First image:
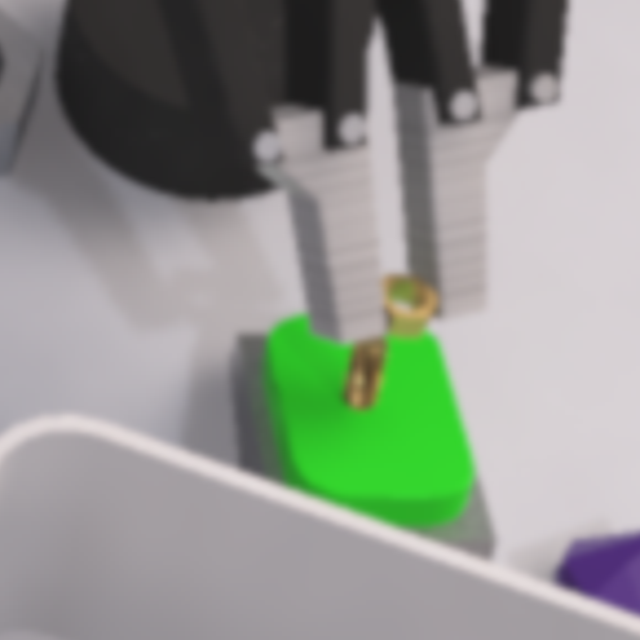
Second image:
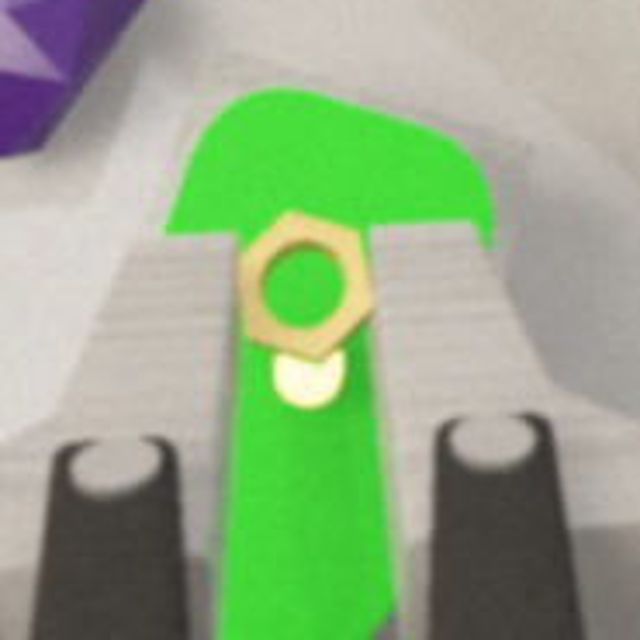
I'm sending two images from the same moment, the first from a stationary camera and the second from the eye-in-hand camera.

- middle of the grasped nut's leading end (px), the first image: (398, 316)
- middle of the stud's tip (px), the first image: (371, 341)
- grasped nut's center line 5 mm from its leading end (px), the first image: (407, 296)
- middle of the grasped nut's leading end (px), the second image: (306, 295)
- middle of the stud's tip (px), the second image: (308, 369)
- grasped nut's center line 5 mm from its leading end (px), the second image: (303, 284)
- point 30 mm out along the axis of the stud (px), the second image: (309, 383)
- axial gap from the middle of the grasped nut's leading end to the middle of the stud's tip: 9.7 mm
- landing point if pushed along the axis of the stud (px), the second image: (306, 298)
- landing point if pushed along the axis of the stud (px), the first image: (388, 362)

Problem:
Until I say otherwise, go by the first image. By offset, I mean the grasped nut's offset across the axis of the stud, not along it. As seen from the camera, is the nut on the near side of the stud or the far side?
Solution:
near
